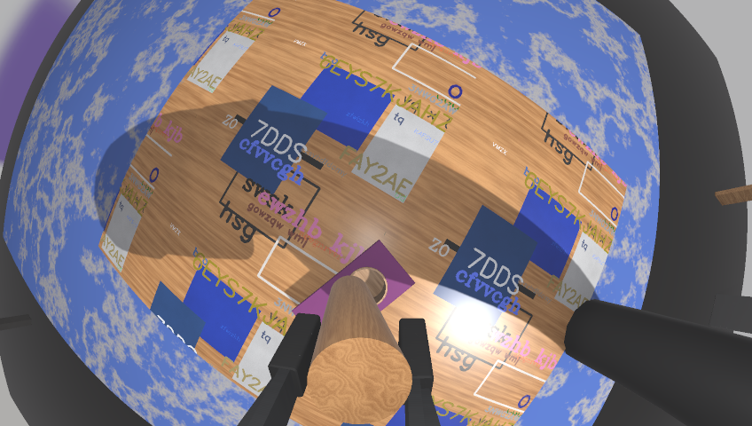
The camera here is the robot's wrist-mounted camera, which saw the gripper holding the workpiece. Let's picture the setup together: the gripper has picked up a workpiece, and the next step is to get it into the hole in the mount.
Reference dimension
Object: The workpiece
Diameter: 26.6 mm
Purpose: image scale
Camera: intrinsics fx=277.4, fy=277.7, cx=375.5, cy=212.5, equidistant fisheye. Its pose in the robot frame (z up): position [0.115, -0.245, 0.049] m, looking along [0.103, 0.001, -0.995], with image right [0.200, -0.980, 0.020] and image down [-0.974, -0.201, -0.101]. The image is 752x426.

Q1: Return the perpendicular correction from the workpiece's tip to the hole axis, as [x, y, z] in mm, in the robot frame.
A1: [4.7, -10.5, 0.0]
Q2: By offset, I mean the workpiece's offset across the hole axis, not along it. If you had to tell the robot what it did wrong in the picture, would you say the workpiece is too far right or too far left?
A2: I'd say it's too far left.
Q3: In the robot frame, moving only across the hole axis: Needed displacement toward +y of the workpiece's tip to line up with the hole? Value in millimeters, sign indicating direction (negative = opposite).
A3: -10.5
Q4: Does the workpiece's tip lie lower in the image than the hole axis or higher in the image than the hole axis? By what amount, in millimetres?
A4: lower, 2.5 mm
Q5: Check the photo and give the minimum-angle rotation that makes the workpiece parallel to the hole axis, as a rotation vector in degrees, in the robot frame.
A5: [-5, -1, 0]
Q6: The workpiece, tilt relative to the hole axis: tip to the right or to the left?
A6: left
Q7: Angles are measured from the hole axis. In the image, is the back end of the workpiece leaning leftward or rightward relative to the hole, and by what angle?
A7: Rightward, 5°
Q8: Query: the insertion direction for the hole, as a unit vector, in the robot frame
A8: [0.00, 0.00, -1.00]
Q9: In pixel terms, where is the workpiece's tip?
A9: (349, 294)
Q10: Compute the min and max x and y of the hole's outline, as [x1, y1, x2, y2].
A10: [348, 269, 385, 305]
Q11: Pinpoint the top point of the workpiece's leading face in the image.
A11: (349, 275)
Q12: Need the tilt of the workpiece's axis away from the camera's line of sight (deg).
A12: 11 degrees
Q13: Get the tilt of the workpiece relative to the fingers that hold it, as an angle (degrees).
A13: 21 degrees
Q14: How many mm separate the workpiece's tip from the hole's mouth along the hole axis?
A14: Can't tell exactly from nearly end-on: roughly 7 to 29 mm. A look from the side would settle it.
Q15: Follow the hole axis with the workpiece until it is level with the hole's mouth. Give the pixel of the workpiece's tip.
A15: (351, 290)
